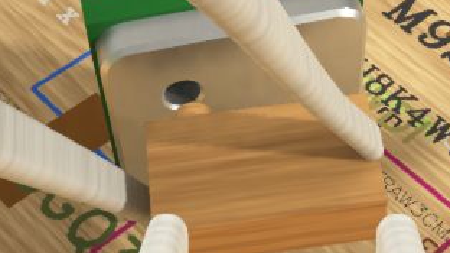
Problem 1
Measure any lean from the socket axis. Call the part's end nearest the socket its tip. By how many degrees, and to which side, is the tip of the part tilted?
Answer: 7° to the right
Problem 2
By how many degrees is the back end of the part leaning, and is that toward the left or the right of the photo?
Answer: 7°, toward the left.
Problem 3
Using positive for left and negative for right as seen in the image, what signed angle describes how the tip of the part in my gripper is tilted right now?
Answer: -7°
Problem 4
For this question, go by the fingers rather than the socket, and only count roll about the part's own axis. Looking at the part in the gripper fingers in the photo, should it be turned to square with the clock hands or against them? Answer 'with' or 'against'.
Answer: against
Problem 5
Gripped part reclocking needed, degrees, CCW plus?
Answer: +30°
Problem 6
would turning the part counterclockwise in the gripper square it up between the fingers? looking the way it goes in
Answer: yes
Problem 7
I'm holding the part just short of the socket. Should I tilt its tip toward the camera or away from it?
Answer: Away from the camera.
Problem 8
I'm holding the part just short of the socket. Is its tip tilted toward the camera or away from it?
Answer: Toward the camera.
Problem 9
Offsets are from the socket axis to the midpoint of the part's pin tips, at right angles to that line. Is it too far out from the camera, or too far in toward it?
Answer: Too far in toward the camera, 7 mm.
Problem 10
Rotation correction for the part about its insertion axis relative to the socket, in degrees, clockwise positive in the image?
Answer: +3
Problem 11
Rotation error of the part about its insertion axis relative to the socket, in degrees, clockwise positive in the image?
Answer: -3
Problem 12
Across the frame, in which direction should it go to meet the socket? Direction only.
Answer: left
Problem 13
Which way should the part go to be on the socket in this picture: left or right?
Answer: left
